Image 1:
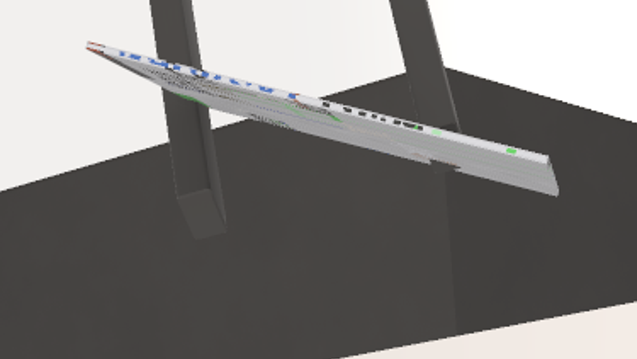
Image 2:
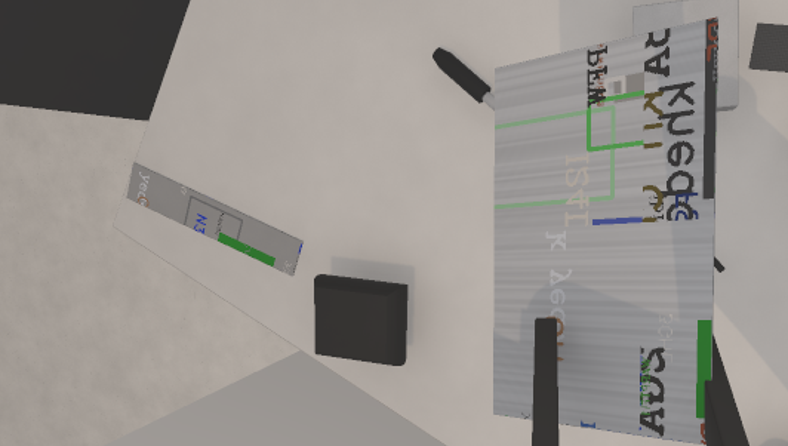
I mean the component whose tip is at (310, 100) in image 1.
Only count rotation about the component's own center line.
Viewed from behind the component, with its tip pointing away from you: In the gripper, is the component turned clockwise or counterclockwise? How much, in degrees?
30.1° counterclockwise
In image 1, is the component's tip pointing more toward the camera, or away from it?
toward
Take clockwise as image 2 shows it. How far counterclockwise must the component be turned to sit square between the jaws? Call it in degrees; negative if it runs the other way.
-30.1
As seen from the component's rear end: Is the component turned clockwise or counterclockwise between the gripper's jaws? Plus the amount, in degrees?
30.1° counterclockwise
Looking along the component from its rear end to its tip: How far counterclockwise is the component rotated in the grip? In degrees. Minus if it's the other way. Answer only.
30.1
